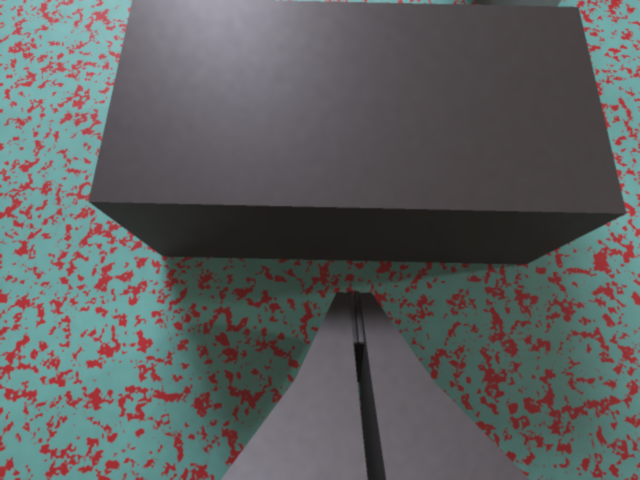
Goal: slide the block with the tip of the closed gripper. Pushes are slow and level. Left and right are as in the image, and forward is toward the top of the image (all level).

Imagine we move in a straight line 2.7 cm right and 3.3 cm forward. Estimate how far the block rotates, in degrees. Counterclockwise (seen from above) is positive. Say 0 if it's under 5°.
17

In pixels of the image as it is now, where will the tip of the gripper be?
[433, 206]
